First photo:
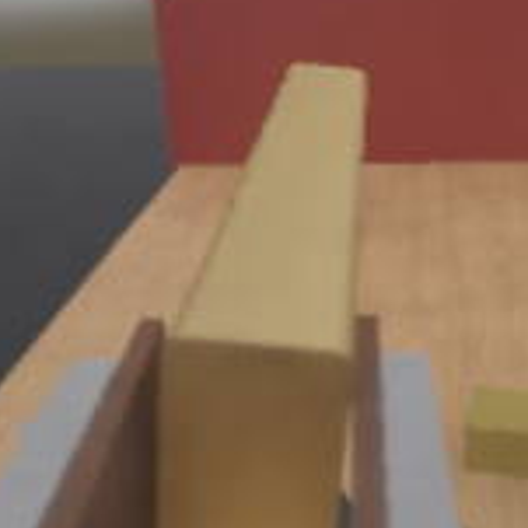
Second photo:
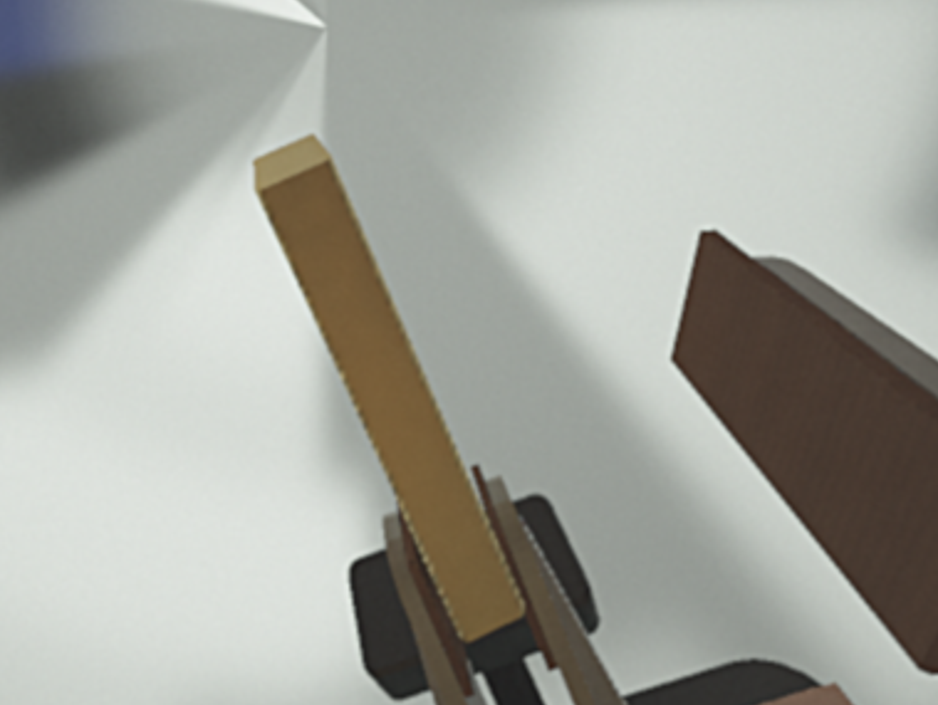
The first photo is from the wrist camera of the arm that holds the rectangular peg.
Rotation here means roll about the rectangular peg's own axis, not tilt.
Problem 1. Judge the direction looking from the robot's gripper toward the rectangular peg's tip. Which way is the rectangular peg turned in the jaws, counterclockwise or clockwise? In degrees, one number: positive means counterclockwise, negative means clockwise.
-7

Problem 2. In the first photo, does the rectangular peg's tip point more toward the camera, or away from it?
Away
